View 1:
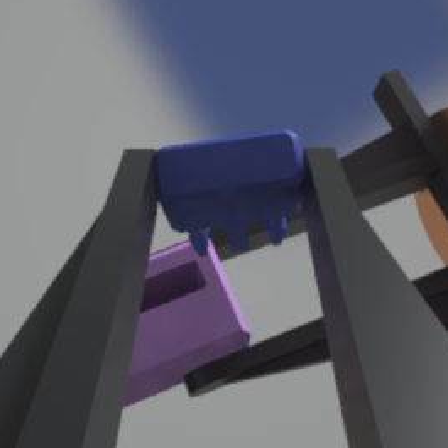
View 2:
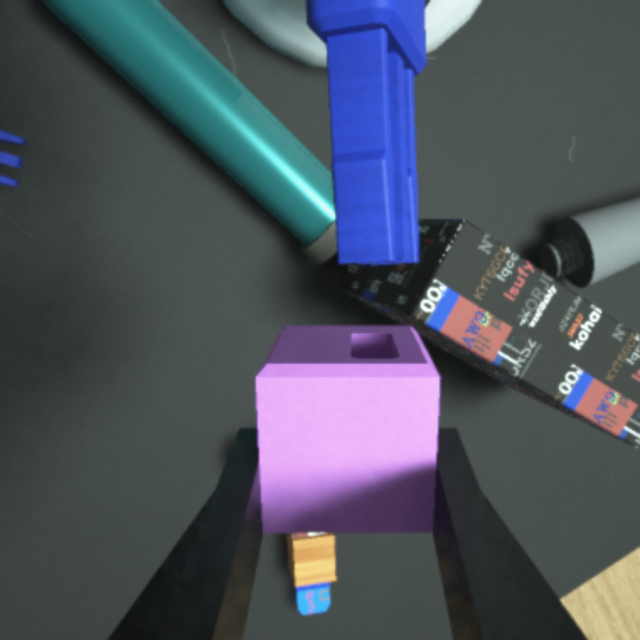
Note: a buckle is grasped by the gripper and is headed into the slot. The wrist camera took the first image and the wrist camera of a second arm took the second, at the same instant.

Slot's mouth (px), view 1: x=161, y=289
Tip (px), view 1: x=238, y=236
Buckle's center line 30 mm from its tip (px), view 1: x=230, y=185
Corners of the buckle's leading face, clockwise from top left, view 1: x=195, y=227, x=276, y=215, x=281, y=245, x=199, y=257
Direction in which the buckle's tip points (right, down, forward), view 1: [0.06, 0.35, 0.93]
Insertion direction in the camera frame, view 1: [-0.02, 0.44, 0.90]
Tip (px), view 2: x=381, y=262
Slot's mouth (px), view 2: x=373, y=344
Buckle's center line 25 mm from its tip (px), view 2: x=371, y=28
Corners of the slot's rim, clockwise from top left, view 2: x=350, y=333, x=391, y=333, x=400, y=358, x=351, y=358
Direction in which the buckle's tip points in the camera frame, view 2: [0.05, 0.97, 0.23]
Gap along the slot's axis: 13.2 mm
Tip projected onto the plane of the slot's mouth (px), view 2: x=380, y=372
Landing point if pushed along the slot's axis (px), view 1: x=235, y=258
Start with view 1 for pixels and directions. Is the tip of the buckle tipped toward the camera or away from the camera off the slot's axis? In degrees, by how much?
Away, 5 degrees
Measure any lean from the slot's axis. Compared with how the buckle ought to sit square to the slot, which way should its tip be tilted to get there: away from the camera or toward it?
Toward it
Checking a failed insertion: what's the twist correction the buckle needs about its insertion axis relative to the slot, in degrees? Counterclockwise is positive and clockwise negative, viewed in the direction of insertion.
15°
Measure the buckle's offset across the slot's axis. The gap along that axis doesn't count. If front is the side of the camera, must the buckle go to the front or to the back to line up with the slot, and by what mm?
To the front, 6.2 mm.
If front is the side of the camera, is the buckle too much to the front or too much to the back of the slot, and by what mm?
Too much to the back, 6.2 mm.
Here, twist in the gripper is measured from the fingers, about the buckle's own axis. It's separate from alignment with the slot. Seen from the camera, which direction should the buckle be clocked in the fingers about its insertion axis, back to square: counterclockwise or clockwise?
clockwise
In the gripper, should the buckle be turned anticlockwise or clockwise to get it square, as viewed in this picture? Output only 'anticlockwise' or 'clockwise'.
clockwise
